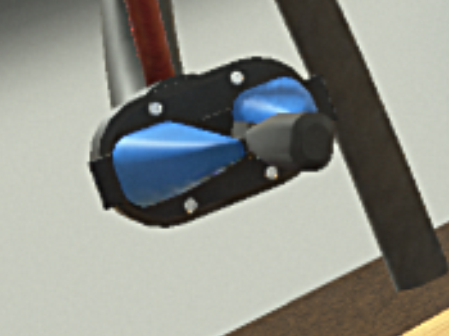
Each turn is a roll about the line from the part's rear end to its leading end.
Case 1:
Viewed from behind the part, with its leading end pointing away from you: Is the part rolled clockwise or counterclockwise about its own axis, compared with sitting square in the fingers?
counterclockwise
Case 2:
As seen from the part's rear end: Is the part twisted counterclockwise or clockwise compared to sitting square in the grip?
counterclockwise
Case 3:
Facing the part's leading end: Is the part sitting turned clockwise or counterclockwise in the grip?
clockwise
